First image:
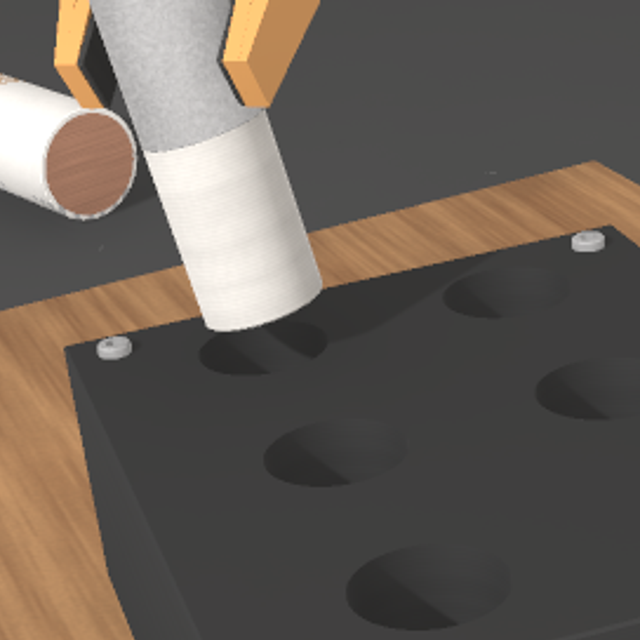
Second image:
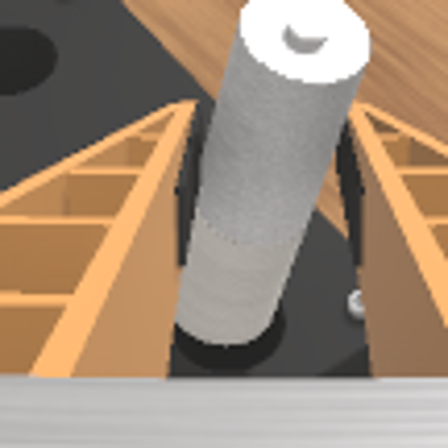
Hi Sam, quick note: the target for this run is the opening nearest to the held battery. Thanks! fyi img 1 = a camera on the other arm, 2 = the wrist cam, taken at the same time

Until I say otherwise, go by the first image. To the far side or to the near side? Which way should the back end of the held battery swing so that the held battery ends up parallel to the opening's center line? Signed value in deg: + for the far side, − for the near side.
-5
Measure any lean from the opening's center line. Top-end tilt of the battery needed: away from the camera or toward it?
The top end needs tilting 5° toward the camera.
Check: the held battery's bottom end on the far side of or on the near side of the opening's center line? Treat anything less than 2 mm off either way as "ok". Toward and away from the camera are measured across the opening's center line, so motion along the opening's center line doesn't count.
ok
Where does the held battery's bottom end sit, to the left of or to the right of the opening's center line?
Right
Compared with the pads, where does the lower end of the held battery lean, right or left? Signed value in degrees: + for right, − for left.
12
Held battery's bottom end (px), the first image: (265, 306)
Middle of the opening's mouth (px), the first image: (263, 347)
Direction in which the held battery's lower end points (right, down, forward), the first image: [0.32, 0.84, 0.43]
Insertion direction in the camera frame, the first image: [0.13, 0.84, 0.52]
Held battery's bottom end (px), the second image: (219, 300)
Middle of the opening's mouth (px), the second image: (228, 323)
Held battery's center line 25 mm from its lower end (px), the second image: (258, 181)
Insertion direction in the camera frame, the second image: [0.00, 0.70, 0.71]
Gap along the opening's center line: 5 mm
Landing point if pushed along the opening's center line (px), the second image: (220, 323)
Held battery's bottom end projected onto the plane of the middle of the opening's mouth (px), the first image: (270, 347)
